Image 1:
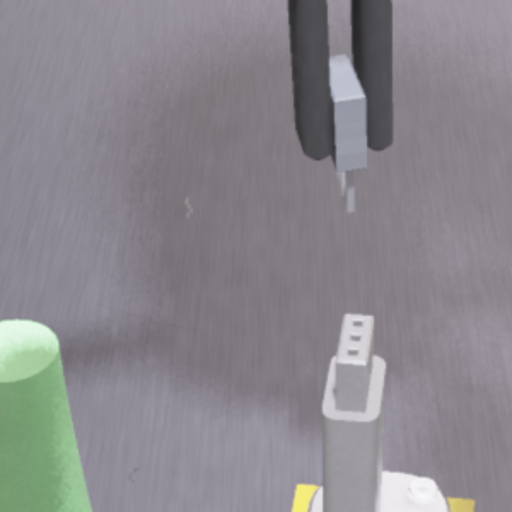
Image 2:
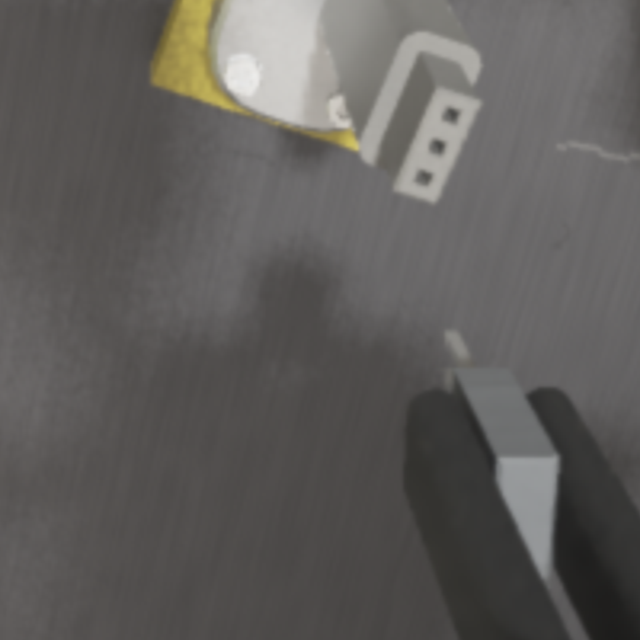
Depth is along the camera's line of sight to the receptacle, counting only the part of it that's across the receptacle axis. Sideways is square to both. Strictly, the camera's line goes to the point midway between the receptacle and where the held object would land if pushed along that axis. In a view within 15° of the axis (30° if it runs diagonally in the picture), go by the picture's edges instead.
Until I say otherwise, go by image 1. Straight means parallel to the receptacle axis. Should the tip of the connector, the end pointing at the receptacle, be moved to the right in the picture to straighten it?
No
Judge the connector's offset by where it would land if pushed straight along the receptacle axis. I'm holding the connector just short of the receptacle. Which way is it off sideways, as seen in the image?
Left.
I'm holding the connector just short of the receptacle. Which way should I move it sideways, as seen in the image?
Right.
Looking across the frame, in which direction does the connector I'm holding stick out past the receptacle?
To the left.
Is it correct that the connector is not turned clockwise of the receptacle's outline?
Yes
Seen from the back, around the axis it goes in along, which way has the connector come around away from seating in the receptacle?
Counterclockwise
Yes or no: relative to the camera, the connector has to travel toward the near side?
Yes
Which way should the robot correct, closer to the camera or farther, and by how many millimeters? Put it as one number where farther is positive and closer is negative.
-14 mm
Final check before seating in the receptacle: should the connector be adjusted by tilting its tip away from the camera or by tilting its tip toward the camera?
It should be adjusted by tilting its tip 5° toward the camera.
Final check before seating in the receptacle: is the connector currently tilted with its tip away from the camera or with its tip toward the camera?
It is tilted with its tip 5° away from the camera.
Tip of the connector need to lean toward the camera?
Yes
